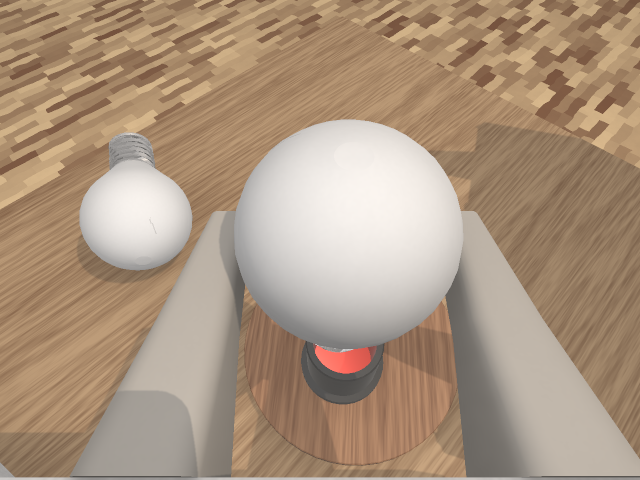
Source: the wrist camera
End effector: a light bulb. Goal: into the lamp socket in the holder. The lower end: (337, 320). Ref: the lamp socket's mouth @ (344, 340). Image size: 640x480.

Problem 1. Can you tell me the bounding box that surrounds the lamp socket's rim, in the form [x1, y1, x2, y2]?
[313, 311, 376, 373]
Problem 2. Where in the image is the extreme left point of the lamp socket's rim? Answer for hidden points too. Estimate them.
(313, 336)
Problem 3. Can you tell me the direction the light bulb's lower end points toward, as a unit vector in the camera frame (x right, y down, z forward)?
[0.00, 0.55, 0.84]
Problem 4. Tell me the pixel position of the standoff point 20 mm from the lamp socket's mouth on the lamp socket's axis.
(349, 313)
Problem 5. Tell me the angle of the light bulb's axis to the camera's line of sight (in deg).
22 degrees
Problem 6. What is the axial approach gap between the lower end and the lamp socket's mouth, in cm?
1.8 cm
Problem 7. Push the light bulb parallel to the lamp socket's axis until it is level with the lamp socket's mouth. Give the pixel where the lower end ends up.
(335, 344)
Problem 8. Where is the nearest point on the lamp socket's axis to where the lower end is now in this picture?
(348, 316)
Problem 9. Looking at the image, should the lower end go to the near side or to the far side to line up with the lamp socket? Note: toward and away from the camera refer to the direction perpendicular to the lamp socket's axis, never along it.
Far side
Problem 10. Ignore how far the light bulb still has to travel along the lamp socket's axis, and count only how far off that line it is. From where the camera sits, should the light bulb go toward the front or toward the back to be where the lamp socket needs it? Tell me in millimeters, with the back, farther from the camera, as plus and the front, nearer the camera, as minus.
+2 mm
